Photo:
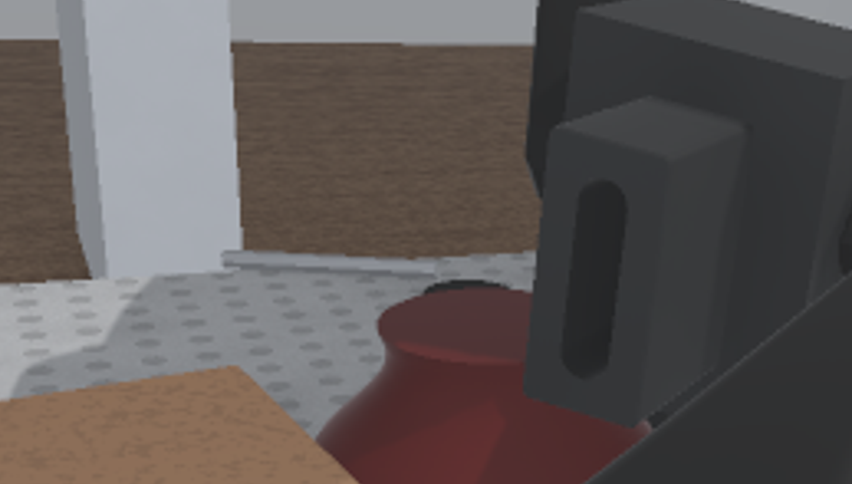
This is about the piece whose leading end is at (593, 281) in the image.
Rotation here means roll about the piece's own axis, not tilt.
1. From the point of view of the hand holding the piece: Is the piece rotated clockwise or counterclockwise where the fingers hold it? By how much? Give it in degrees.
0 deg
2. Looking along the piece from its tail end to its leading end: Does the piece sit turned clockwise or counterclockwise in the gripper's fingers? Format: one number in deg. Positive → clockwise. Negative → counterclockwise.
0
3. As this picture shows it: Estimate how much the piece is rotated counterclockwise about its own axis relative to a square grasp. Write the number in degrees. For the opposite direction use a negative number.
0
